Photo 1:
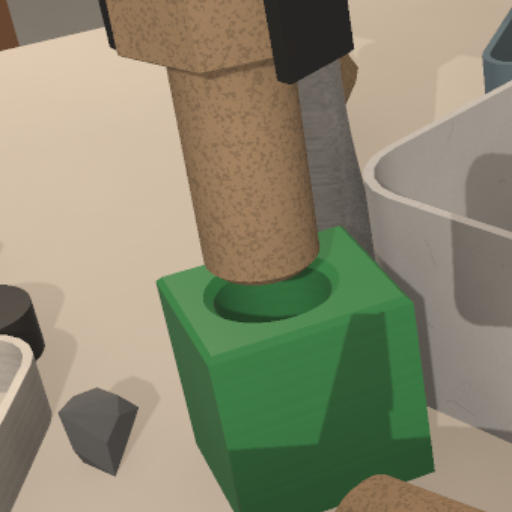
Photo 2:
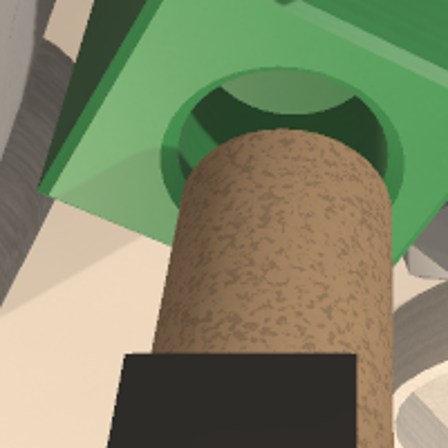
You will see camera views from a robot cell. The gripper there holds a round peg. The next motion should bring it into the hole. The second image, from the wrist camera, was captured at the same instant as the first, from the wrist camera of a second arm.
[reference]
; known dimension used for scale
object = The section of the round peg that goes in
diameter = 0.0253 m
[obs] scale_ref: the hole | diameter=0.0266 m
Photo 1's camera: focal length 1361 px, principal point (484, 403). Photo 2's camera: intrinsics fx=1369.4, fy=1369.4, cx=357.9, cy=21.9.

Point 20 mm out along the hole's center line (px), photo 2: (274, 279)
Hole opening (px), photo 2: (282, 166)
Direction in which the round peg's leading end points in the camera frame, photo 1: [0.05, 0.82, 0.57]
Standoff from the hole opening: 7 mm
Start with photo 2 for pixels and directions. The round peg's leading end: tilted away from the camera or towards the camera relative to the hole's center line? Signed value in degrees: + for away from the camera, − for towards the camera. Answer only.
+1
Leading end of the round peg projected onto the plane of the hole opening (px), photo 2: (289, 166)
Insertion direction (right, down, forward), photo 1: [0.08, 0.82, 0.57]
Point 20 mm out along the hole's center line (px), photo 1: (255, 206)
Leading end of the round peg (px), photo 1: (263, 261)
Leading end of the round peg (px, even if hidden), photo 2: (287, 203)
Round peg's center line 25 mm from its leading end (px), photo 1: (245, 156)
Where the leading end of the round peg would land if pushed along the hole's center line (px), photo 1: (268, 288)
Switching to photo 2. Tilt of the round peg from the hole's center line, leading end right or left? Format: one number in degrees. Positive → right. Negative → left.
+1
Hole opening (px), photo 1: (271, 286)
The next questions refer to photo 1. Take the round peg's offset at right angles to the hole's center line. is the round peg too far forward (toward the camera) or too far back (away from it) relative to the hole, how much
too far forward, 1 mm
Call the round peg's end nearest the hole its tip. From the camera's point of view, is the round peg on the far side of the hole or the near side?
The near side
